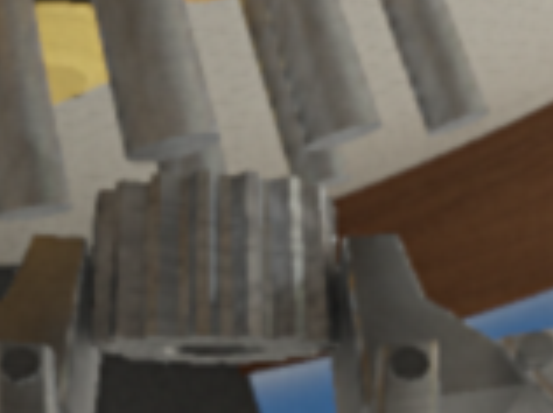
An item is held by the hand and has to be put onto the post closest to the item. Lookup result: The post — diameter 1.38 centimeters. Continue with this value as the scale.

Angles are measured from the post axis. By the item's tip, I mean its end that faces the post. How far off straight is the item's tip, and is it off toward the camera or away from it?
9°, away from the camera
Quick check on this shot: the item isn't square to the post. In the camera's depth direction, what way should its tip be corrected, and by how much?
Toward the camera, 9°
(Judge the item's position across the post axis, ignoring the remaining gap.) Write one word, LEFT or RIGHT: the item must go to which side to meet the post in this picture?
LEFT
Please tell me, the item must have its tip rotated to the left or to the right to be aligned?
To the left.
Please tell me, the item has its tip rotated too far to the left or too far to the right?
Too far to the right.
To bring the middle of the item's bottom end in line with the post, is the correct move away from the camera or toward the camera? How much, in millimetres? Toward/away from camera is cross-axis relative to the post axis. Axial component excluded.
Can't tell exactly from this view: probably between 5.0 mm toward and 5.0 mm away. I'd look again from closer, or from another side.
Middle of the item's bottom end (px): (213, 205)
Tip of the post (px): (173, 148)
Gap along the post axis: 9.1 mm
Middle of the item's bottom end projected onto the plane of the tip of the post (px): (197, 146)
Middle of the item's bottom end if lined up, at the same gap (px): (188, 209)
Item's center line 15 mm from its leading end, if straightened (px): (240, 305)
